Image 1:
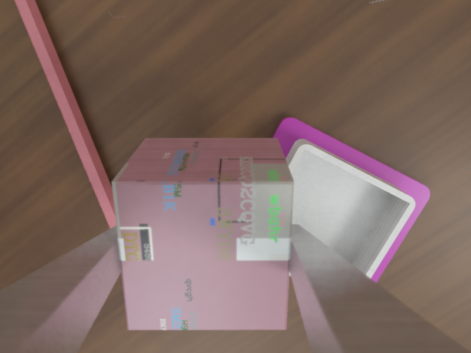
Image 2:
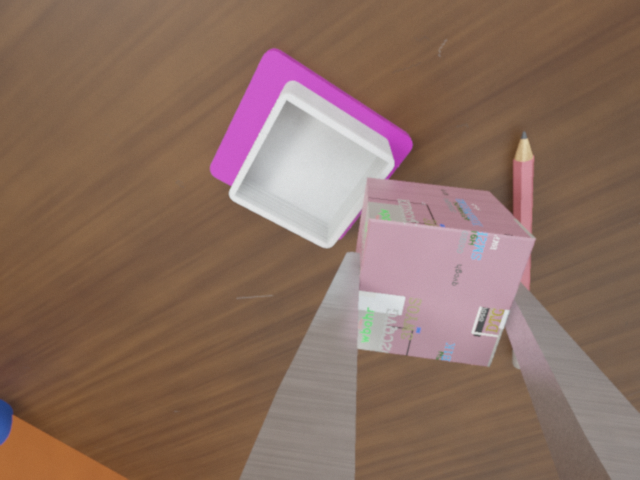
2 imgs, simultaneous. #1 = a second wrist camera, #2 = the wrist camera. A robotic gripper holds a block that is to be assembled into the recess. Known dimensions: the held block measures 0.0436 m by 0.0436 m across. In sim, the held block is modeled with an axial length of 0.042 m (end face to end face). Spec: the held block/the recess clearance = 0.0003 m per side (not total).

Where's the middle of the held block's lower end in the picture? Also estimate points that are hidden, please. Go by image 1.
(212, 198)
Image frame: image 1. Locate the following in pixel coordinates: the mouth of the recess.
(328, 227)
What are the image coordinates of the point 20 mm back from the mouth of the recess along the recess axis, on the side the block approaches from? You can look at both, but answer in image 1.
(337, 245)
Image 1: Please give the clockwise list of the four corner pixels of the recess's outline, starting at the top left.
(304, 149), (410, 203), (350, 299), (250, 249)
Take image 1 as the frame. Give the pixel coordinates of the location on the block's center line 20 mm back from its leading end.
(209, 223)
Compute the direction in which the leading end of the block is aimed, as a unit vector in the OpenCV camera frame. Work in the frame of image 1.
[0.00, -0.34, 0.94]
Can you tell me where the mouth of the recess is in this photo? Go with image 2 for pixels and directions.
(309, 179)
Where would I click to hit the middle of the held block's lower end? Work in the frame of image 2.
(415, 238)
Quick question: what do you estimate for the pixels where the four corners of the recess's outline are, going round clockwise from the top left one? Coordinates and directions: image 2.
(286, 99), (389, 163), (327, 244), (234, 195)
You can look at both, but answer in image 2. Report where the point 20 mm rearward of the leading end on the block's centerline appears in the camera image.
(423, 263)
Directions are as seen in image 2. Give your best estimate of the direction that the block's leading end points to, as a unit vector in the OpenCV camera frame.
[0.10, -0.41, 0.91]
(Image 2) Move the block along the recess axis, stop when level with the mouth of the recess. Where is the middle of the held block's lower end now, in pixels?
(410, 219)
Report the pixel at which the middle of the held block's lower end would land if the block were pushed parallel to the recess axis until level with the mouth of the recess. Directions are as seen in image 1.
(217, 189)
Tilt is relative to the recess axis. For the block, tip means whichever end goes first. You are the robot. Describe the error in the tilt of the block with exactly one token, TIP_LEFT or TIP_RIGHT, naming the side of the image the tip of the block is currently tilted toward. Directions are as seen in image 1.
TIP_LEFT
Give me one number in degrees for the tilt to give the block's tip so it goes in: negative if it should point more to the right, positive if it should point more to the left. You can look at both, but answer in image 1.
-3°
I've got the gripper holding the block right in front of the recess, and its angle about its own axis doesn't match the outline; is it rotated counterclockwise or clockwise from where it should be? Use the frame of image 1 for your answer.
It's rotated 27° counterclockwise from where it should be.
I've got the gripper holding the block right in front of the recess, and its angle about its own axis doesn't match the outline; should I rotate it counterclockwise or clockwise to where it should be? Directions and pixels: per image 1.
Rotate it 27° clockwise.
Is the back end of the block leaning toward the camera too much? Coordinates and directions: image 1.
No
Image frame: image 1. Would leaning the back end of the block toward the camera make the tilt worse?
No
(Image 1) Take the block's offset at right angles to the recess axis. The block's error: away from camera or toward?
Toward the camera.
